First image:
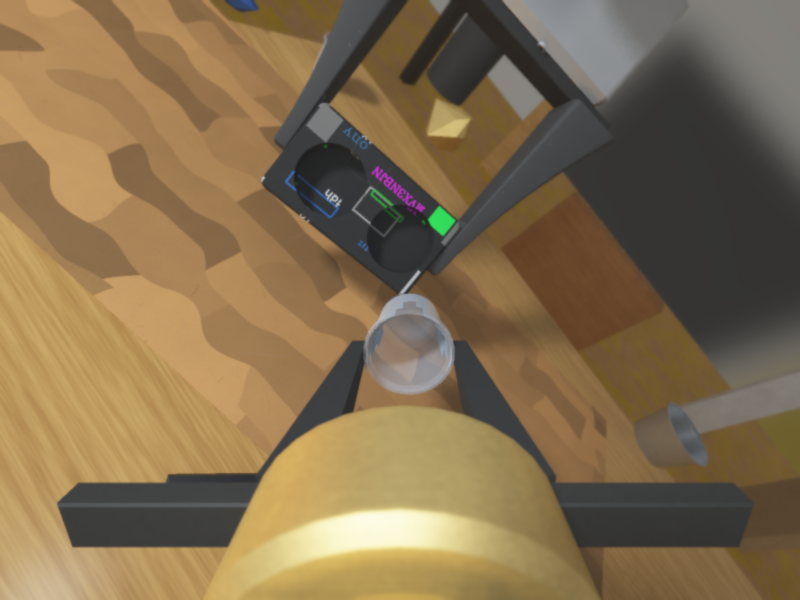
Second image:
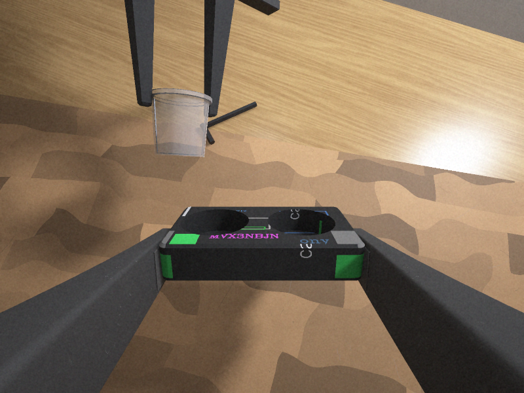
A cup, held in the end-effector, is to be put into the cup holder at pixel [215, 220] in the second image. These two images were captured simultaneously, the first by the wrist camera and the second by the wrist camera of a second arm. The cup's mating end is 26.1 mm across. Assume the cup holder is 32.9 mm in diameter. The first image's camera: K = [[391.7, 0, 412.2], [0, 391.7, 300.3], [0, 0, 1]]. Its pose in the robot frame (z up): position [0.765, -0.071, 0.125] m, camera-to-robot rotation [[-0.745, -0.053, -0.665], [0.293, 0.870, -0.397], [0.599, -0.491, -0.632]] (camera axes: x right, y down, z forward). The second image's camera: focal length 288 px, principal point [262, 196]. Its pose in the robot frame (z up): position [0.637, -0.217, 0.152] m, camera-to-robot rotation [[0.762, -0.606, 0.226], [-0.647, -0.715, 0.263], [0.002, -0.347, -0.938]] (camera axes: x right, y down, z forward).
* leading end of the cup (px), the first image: [409, 322]
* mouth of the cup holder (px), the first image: [400, 239]
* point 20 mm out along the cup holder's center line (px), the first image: [407, 241]
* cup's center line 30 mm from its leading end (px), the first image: [409, 352]
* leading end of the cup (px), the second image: [180, 155]
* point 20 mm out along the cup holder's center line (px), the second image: [213, 181]
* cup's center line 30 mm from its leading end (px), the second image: [181, 99]
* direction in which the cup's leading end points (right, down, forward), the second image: [-0.05, 0.99, 0.11]
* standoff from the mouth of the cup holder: 27.4 mm
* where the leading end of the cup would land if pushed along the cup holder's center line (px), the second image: [184, 203]
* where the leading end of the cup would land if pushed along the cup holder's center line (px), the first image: [400, 308]
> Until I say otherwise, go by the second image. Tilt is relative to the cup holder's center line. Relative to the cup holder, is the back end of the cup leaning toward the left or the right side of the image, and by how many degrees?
Toward the right side, 5 degrees
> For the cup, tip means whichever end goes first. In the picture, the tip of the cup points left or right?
left
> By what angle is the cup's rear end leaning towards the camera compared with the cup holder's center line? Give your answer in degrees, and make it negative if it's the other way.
-11
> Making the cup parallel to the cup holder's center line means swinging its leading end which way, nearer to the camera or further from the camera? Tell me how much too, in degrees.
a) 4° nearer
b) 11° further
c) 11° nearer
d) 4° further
b
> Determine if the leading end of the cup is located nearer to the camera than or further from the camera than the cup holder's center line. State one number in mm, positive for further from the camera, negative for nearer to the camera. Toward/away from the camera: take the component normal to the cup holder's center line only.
+31.0
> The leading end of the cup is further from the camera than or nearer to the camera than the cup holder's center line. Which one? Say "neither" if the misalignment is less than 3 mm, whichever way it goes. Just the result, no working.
further
